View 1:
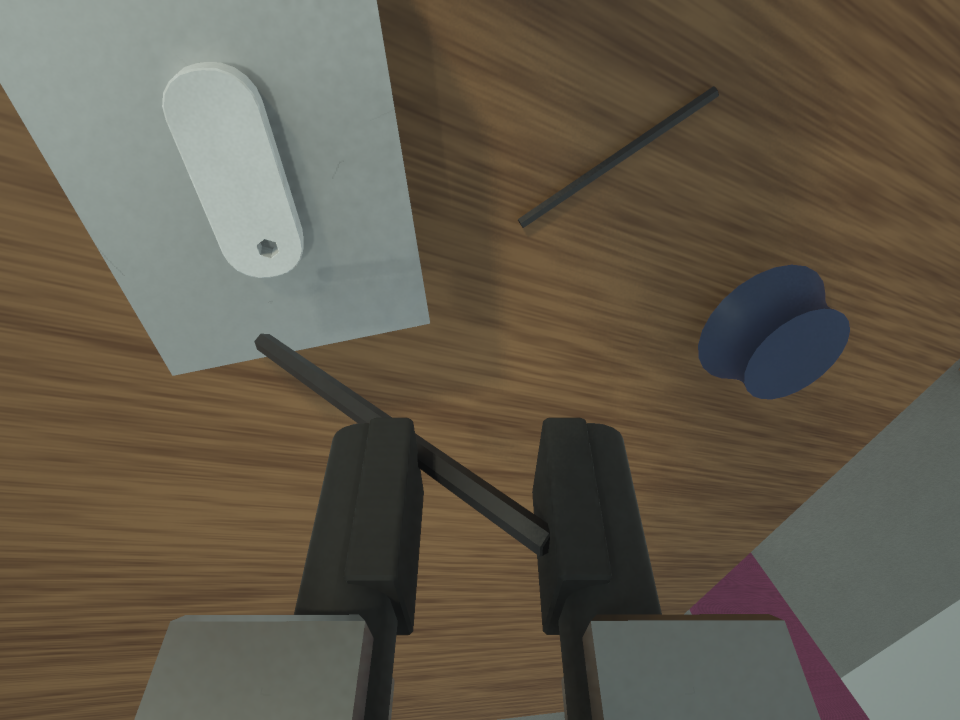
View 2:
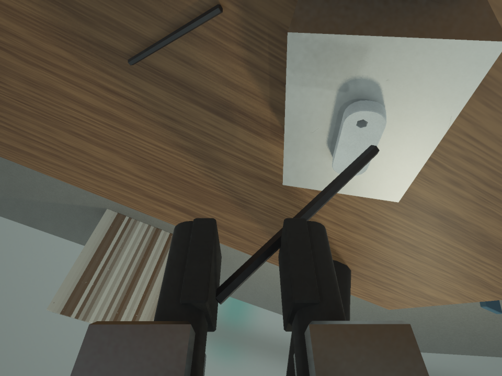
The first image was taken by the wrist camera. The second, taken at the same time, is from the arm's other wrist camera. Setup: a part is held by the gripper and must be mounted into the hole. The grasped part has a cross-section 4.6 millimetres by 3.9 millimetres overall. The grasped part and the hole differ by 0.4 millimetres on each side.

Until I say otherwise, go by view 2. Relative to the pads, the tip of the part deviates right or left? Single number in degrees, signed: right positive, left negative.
+47

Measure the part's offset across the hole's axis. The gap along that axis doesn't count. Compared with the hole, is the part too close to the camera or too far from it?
Too close
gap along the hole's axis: 25.9 mm
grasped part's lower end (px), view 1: (262, 341)
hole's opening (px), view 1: (267, 248)
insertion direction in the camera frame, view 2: [0.23, -0.81, 0.54]

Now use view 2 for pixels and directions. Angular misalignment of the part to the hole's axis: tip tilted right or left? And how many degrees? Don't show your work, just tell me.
right, 33°

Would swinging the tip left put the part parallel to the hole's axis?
yes
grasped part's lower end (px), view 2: (374, 149)
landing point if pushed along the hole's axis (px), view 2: (374, 107)

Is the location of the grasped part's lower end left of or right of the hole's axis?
right

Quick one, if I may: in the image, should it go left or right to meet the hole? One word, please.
left

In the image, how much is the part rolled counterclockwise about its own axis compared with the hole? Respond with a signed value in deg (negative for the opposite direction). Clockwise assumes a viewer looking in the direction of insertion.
-4
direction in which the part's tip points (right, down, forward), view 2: [0.73, -0.60, 0.33]
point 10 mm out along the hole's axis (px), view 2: (361, 138)
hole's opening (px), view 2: (361, 123)
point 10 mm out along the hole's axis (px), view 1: (265, 267)
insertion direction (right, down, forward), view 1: [-0.24, -0.60, 0.76]
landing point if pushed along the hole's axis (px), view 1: (269, 286)
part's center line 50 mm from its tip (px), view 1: (402, 439)
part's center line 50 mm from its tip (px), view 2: (289, 229)

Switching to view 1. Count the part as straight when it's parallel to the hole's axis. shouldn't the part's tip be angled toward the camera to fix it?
yes

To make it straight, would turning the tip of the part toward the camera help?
Yes

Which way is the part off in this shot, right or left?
It's off to the right.

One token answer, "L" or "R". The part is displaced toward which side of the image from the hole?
R
